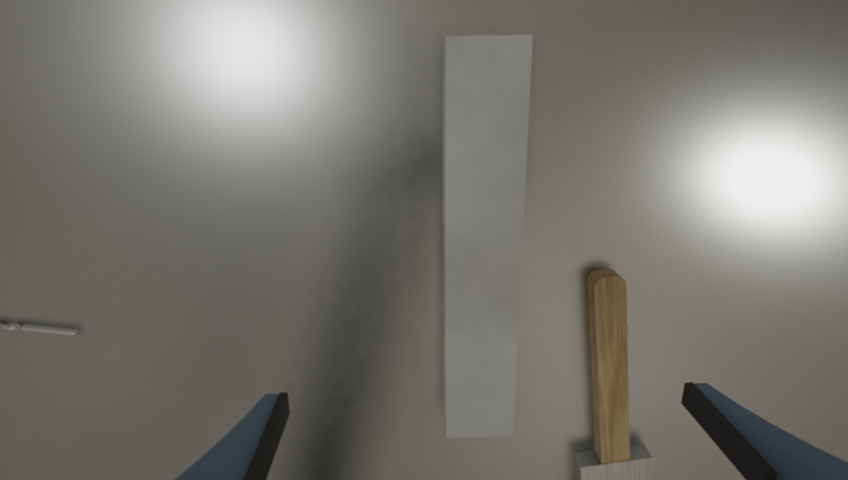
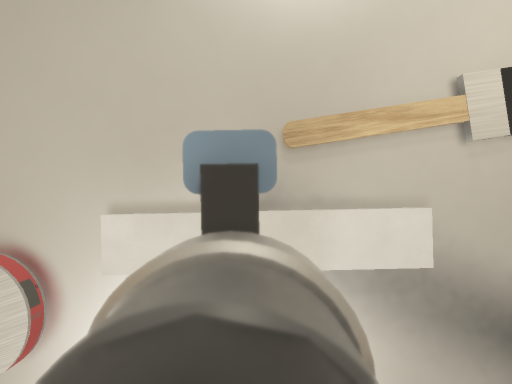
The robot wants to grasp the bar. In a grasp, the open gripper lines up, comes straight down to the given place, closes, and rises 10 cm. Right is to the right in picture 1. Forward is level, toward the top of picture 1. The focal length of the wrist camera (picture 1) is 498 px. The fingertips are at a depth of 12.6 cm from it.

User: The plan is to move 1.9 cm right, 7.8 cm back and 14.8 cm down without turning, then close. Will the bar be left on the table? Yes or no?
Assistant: No
